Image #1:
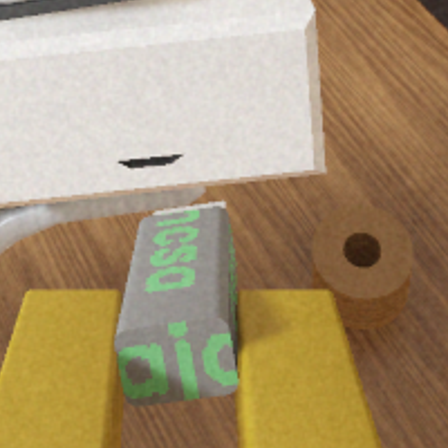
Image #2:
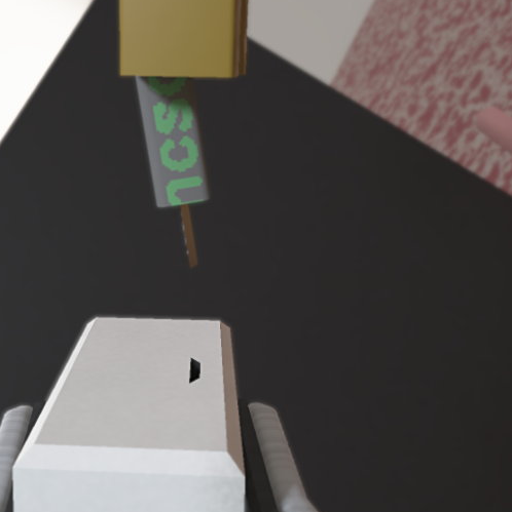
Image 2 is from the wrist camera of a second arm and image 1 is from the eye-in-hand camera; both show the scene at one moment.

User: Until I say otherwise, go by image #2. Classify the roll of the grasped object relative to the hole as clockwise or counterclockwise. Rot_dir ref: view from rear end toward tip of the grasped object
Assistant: Counterclockwise
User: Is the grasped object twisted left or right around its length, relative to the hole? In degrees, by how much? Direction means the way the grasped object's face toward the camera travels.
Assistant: Right, 4°
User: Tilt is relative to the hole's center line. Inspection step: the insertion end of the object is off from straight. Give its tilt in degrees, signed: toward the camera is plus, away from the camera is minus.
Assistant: -4°
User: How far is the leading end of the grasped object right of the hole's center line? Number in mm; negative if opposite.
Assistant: -0.5
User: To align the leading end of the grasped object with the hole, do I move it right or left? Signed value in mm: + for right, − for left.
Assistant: 0.5
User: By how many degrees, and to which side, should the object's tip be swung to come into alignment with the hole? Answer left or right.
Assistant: 9 degrees, left
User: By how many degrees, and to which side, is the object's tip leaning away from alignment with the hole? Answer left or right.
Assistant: 9 degrees, right
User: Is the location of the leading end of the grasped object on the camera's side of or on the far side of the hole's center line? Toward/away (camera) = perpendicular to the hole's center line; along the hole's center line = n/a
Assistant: Far side
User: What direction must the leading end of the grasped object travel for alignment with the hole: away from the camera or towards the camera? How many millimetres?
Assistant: Towards, 3.9 mm
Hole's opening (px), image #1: (150, 162)
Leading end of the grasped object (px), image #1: (190, 210)
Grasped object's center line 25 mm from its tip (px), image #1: (178, 337)
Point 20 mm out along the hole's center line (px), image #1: (153, 267)
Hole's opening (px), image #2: (195, 370)
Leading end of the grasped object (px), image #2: (192, 259)
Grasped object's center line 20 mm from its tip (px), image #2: (164, 85)
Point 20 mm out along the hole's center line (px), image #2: (197, 193)
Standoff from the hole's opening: 11.7 mm
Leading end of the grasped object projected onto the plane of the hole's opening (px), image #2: (191, 357)
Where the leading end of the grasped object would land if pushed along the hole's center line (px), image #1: (185, 154)
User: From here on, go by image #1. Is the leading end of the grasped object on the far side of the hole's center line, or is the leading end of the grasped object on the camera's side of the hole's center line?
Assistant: Camera's side
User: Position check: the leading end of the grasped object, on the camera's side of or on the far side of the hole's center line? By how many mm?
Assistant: Camera's side, 0.7 mm
